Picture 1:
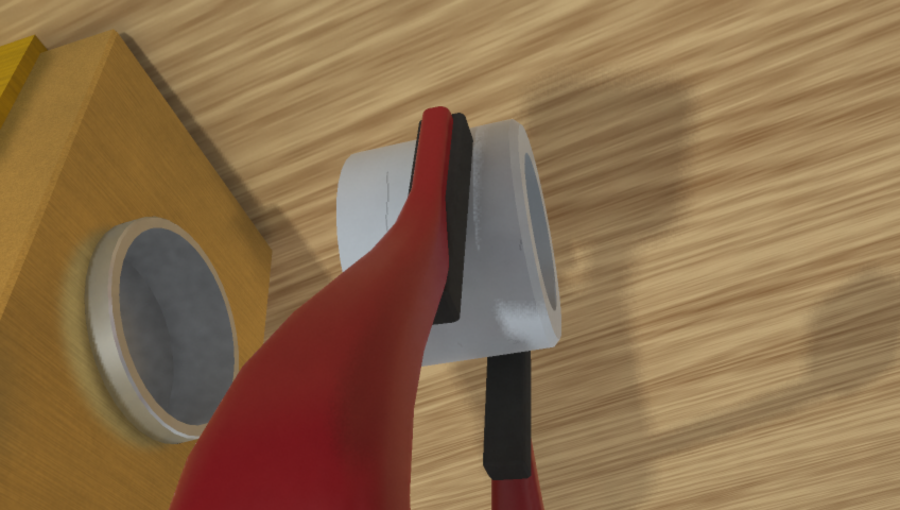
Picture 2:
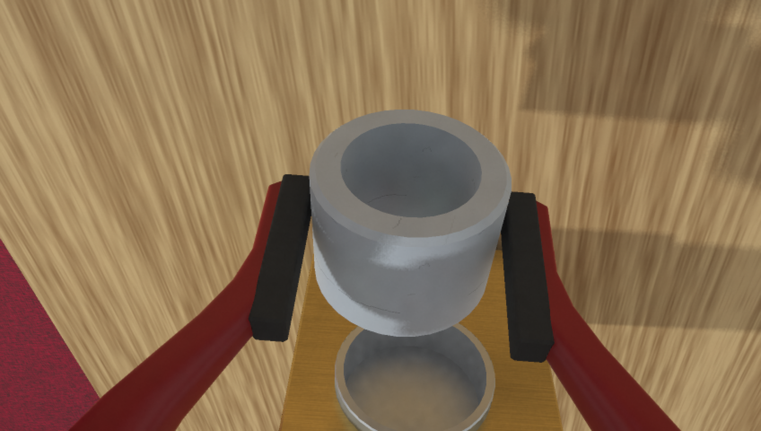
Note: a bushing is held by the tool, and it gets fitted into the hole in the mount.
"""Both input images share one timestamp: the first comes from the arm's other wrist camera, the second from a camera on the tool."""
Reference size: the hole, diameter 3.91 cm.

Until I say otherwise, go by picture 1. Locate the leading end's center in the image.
[380, 261]
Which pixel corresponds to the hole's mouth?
[183, 324]
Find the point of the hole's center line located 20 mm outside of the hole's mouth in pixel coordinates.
[278, 299]
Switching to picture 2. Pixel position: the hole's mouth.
[415, 368]
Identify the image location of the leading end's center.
[401, 263]
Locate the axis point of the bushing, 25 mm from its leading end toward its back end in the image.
[409, 180]
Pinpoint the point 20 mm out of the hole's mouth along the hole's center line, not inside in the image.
[421, 320]
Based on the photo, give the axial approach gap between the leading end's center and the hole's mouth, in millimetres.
42.9 mm
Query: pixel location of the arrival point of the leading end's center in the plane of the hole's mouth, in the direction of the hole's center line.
[390, 378]
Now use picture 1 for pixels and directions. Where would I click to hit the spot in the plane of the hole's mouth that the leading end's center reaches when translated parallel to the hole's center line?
[161, 320]
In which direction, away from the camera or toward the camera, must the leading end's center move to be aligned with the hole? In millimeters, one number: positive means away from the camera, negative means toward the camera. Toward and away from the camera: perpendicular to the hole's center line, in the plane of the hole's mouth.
7.3
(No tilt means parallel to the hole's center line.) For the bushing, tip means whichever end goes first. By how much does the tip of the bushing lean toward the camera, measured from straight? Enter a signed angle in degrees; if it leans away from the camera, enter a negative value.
-5°
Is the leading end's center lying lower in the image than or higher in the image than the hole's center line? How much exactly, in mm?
higher, 1.9 mm
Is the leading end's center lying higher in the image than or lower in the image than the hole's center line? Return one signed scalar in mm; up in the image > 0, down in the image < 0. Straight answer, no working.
1.9
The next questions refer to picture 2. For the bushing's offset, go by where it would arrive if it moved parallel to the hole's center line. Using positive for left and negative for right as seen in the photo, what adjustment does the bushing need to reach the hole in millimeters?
-6.3 mm
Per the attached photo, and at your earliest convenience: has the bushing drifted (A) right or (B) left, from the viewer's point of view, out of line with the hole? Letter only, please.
B
